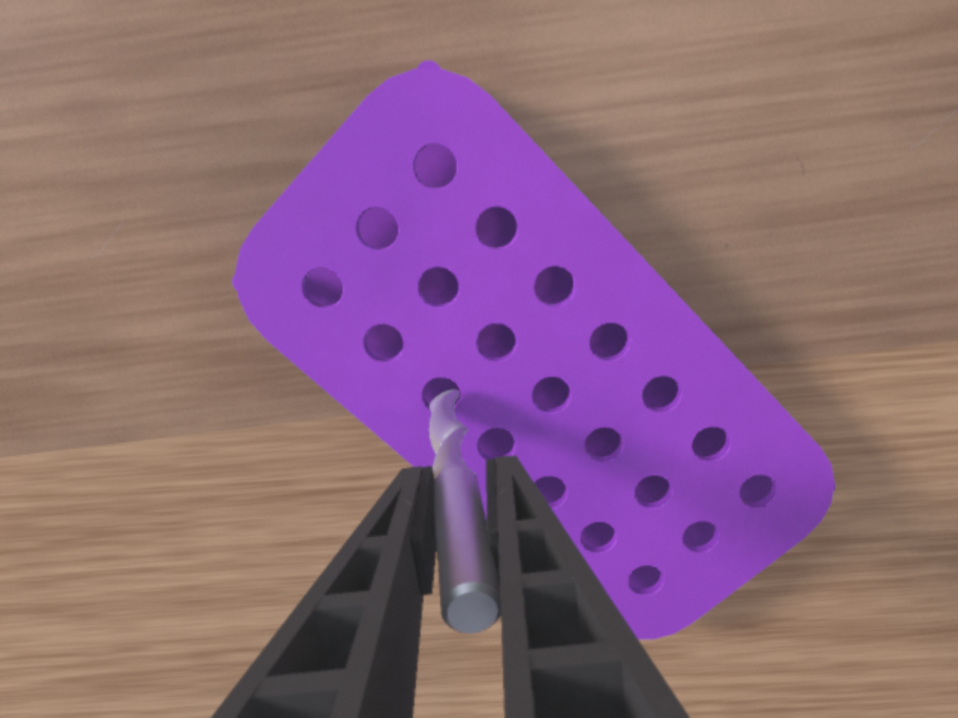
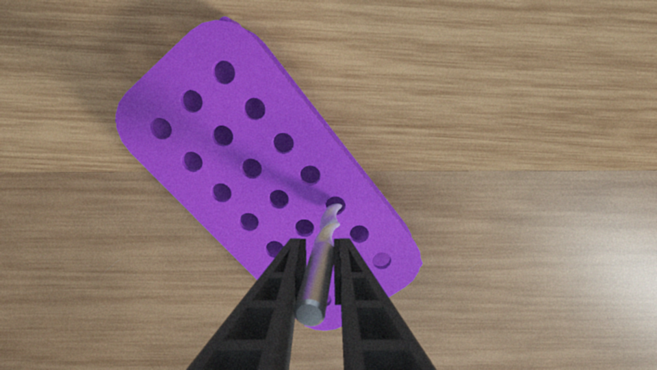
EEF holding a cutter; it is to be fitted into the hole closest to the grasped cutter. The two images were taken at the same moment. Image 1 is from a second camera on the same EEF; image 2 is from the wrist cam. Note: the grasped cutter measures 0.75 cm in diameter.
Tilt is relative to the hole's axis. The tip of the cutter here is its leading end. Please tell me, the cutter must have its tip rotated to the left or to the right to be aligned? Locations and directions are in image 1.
To the right.
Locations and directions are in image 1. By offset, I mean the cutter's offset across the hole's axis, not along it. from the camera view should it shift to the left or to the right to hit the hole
to the left
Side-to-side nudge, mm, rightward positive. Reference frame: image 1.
-0.8 mm
